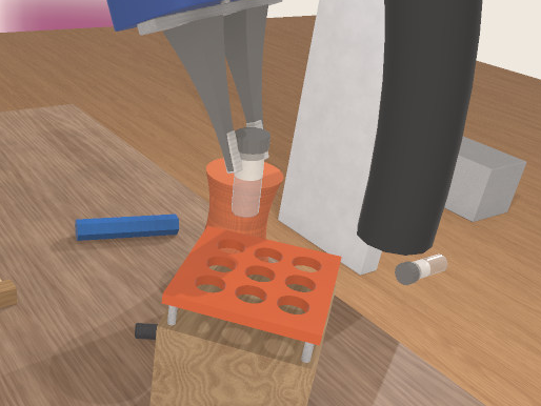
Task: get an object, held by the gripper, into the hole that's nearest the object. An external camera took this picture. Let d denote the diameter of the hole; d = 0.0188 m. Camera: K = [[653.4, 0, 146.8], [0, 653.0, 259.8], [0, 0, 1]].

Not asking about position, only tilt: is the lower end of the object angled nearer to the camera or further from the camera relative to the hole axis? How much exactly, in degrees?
1° further
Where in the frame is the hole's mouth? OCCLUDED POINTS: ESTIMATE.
(231, 246)
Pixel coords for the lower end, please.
(244, 211)
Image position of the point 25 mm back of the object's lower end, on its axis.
(248, 175)
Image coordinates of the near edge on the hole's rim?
(230, 253)
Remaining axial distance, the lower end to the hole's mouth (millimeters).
28.1 mm
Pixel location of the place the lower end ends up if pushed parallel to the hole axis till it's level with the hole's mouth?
(238, 250)
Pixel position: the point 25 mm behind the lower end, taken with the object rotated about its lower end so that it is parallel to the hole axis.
(250, 174)
